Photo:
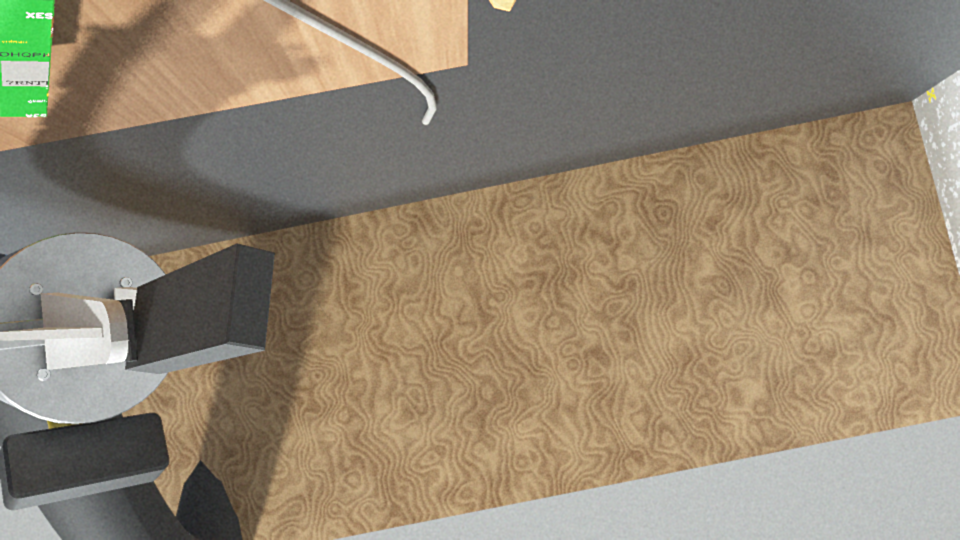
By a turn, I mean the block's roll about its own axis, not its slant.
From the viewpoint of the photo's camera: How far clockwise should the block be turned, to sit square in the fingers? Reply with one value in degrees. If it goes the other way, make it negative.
-15
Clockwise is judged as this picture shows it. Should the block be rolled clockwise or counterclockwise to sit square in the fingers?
Counterclockwise
